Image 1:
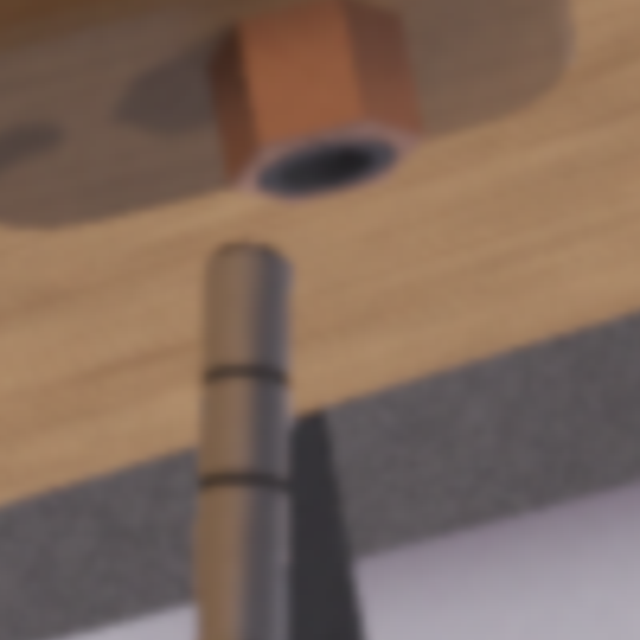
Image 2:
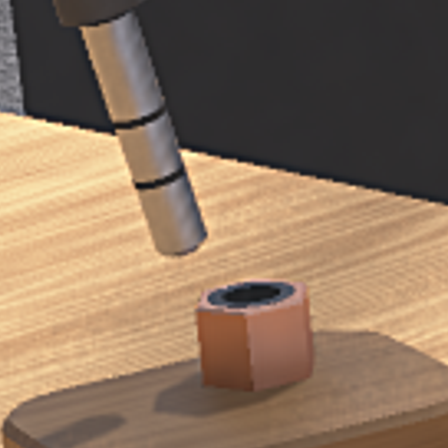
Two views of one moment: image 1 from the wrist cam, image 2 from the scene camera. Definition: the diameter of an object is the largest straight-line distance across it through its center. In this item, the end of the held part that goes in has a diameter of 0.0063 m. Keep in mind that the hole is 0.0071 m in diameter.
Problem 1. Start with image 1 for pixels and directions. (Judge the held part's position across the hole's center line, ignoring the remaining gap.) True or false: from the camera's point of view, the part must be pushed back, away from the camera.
True
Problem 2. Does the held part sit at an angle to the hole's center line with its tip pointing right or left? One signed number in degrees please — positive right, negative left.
12
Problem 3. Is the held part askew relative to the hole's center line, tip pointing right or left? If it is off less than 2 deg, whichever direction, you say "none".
right
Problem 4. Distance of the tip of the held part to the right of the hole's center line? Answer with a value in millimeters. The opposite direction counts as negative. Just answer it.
-6.6
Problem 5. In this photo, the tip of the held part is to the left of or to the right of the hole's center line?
left
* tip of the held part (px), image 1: [248, 252]
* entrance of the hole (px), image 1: [327, 167]
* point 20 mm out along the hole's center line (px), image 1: [378, 437]
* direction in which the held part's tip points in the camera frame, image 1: [0.02, -1.00, 0.07]
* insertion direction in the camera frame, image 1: [-0.18, -0.98, 0.07]
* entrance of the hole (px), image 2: [251, 294]
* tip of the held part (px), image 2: [184, 249]
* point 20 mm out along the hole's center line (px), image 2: [233, 127]
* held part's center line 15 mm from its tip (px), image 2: [144, 130]
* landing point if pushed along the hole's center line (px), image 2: [189, 298]
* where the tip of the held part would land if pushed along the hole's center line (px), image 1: [233, 171]
